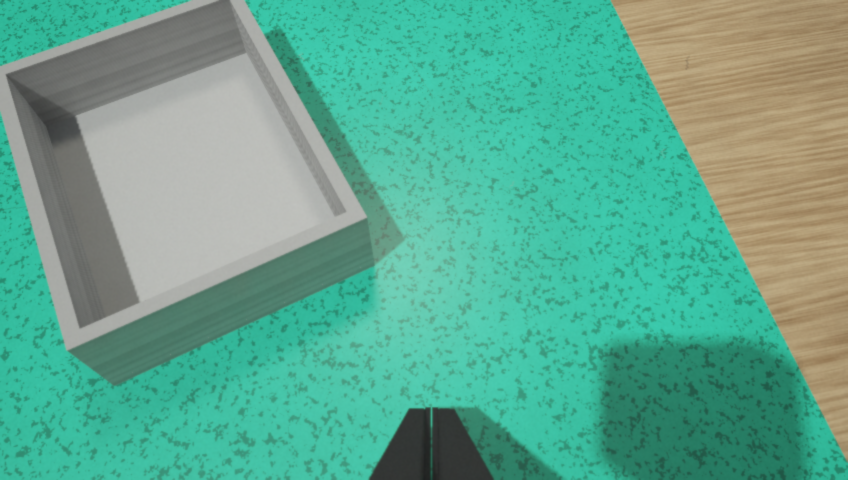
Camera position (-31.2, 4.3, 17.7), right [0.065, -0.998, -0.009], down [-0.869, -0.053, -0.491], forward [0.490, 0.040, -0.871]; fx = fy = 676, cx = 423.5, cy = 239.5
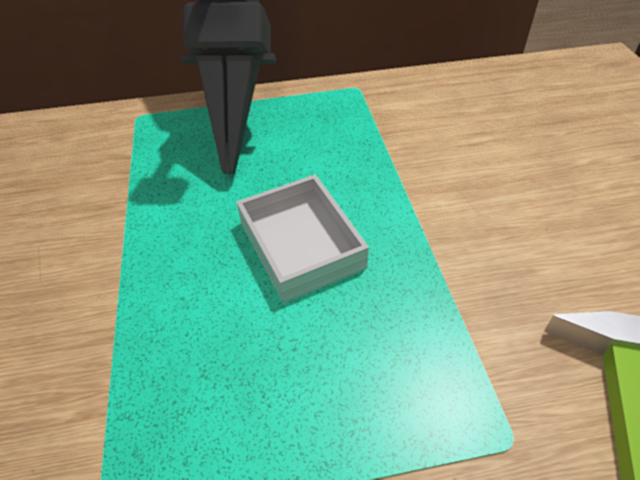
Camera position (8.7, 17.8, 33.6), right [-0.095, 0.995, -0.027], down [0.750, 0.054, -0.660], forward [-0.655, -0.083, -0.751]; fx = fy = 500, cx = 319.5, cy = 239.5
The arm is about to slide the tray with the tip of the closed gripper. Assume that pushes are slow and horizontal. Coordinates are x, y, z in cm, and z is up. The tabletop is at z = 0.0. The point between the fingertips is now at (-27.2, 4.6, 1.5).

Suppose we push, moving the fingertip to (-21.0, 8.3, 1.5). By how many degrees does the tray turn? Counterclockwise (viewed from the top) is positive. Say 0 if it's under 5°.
12

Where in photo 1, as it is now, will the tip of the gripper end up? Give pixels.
(312, 199)

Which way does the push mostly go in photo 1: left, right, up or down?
up

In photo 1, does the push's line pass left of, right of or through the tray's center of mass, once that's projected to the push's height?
Right of it

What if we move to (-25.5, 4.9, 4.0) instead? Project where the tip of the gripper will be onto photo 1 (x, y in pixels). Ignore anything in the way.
(422, 321)

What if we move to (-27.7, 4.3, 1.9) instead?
(443, 446)
